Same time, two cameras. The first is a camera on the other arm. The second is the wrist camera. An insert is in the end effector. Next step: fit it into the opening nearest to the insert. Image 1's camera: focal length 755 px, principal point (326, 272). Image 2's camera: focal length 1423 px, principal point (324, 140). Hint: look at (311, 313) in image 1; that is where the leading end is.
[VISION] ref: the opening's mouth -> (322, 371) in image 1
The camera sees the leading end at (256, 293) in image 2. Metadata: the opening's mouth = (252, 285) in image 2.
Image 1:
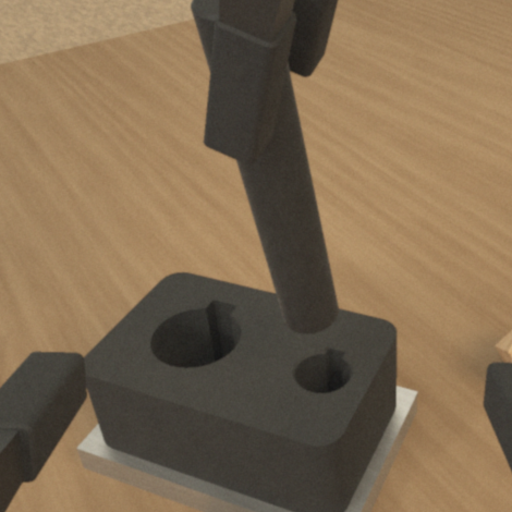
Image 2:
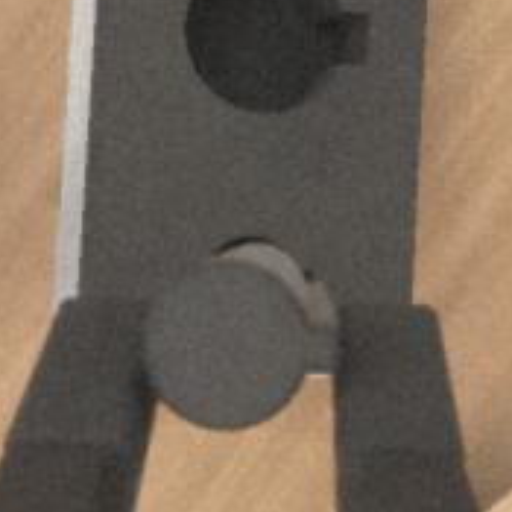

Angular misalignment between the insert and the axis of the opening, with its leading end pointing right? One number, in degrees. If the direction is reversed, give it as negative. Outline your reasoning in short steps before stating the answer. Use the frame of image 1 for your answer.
Leading end at (311, 313)
50 mm back along its center line: (271, 157)
If it were straight, that would be at (296, 128)
The difference has a component of 26.2 px left
At about 4.87 px/mm, that's 26.2 / 4.87 = 5.4 mm
Its rear end leans asin(5.4 / 50) = 6° that way, so its leading end points right
So: 6
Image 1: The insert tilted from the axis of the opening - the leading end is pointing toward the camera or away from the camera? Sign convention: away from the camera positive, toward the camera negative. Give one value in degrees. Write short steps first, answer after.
If it were straight, the insert would be seen about 51° from end-on
It's seen about 40° from end-on
Its rear end leans 51 - 40 = 11° toward the camera, so its leading end points away from the camera
So: 11
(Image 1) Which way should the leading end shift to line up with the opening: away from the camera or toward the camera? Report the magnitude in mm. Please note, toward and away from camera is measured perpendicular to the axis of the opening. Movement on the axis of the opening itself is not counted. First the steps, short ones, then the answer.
Leading end at (311, 313), opening at (322, 371)
Gap along the axis ≈ 23.3 mm
Pushed straight in, it lands at (316, 380)
Its miss has a component of 9.1 px toward the camera
Scale that way ≈ 2.59 px/mm
Offset = 9.1 / 2.59 = 3.5 mm
So: Away, 3.5 mm
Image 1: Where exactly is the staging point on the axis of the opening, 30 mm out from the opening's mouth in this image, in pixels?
(316, 282)
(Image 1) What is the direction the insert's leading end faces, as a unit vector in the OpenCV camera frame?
[0.14, 0.66, 0.73]
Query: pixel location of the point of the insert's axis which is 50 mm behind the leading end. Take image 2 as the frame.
(242, 317)
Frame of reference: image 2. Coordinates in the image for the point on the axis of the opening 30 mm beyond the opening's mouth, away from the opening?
(294, 298)
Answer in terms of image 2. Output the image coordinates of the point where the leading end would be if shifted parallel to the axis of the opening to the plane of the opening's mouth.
(227, 283)
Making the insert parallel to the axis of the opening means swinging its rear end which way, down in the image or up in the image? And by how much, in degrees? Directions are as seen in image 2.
Down, 1°
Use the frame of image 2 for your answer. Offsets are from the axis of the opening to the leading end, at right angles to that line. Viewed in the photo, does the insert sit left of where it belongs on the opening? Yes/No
Yes
